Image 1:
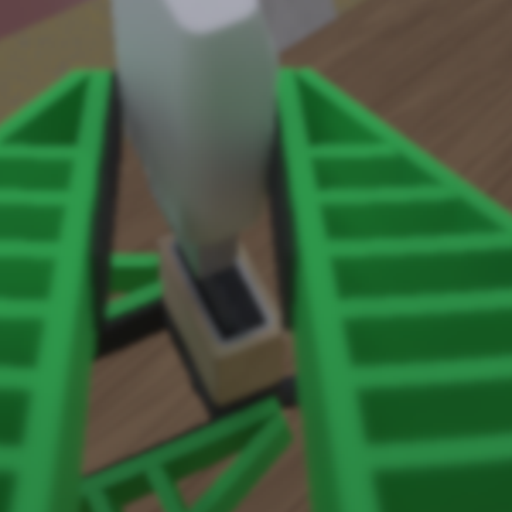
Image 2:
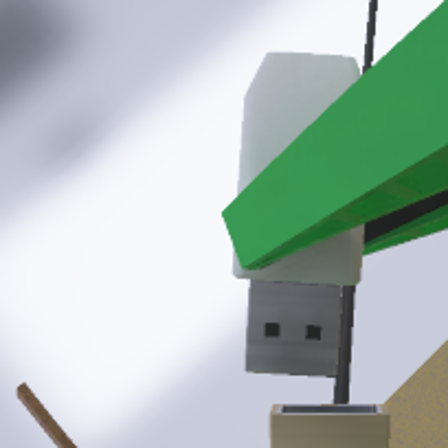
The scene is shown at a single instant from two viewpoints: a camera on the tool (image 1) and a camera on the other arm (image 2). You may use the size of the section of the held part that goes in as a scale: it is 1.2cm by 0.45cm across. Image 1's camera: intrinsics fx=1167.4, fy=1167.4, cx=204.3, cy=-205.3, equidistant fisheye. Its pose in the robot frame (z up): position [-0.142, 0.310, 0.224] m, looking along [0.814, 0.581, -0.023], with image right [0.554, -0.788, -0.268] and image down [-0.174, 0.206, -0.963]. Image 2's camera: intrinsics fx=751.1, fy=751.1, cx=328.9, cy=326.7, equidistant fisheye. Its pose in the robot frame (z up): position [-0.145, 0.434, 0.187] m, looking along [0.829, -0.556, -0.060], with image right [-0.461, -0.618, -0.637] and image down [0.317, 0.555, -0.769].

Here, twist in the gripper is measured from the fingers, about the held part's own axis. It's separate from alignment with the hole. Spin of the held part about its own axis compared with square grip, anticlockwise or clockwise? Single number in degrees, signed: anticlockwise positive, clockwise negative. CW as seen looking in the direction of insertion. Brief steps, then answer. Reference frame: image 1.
Across its tip, its midline runs from [172, 232] to [212, 216]
Square in the fingers, that would run from [170, 224] to [214, 224]
So it's rolled about 25° anticlockwise
Answer: 25
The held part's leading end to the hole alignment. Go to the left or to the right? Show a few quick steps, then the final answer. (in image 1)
Tip at [192, 224], hole at [220, 284]
Gap along the axis ≈ 5.0 mm
Pushed straight in, it lands at [194, 248]
Its miss has a component of 24.5 px to the left
Scale that way ≈ 9.66 px/mm
Offset = 24.5 / 9.66 = 2.5 mm
Answer: Right
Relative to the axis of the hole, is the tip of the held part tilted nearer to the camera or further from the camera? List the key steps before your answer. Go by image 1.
If it were straight, the held part would be seen about 30° from end-on
It's seen about 27° from end-on
Its rear end leans 30 - 27 = 3° nearer to the camera, so its tip points further from the camera
Answer: Further
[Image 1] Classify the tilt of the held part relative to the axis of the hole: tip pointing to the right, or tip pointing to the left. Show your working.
Tip at [192, 224]
30 mm back along its center line: [191, 57]
If it were straight, that would be at [181, 40]
The difference has a component of 9.9 px to the right
At about 12.3 px/mm, that's 9.9 / 12.3 = 0.8 mm
Its rear end leans asin(0.8 / 30) = 2° that way, so its tip points to the left
Answer: Left
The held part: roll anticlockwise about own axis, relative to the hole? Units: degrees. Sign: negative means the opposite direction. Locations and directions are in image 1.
2
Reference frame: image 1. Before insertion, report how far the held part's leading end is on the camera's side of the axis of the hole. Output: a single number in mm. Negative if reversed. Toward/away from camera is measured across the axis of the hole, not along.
-4.5
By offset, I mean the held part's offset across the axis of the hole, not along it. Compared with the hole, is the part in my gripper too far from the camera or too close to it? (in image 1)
It's too far from the camera.
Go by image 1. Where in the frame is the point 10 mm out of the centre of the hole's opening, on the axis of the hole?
[218, 237]
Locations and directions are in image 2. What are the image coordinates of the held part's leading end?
[290, 372]
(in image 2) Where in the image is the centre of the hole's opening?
[329, 409]
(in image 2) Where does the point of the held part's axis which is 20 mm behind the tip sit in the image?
[299, 220]
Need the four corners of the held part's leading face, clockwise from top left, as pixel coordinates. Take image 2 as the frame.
[246, 367], [335, 373], [336, 378], [243, 372]
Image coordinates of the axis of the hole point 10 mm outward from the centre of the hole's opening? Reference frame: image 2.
[329, 334]
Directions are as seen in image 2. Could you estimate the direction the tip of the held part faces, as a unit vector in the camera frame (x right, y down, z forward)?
[-0.06, 0.99, 0.08]
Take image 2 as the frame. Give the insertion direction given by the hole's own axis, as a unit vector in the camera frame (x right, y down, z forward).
[0.00, 1.00, 0.09]
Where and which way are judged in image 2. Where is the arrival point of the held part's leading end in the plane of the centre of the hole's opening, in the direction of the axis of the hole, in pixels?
[290, 410]
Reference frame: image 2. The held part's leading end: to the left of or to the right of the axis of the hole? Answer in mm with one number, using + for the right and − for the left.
-5.1
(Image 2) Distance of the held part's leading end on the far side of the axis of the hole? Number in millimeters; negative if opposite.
-0.6
